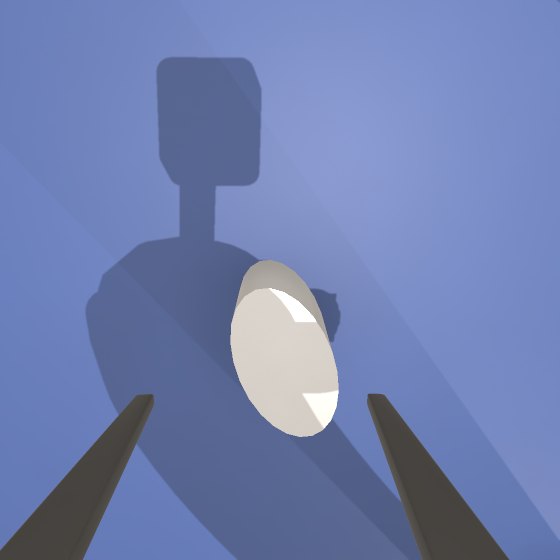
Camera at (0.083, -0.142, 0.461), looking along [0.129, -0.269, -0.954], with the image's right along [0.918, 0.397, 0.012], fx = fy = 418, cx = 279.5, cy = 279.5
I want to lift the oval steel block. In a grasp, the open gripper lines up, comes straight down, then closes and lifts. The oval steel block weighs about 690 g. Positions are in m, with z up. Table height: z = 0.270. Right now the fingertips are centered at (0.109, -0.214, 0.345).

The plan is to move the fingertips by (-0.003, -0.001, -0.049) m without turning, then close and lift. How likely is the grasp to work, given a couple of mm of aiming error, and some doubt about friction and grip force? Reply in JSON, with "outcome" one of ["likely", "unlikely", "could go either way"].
{"outcome": "could go either way"}
